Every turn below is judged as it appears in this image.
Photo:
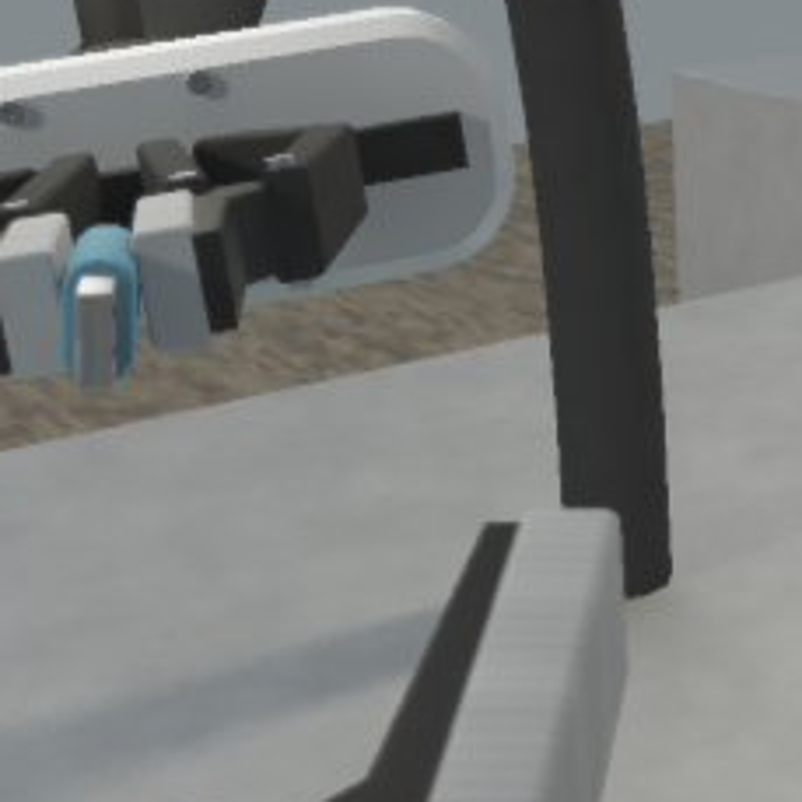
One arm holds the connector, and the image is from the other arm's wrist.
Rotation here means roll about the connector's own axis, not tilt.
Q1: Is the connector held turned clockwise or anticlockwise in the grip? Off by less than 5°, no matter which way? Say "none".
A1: clockwise
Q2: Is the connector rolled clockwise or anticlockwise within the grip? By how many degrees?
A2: clockwise, 11°
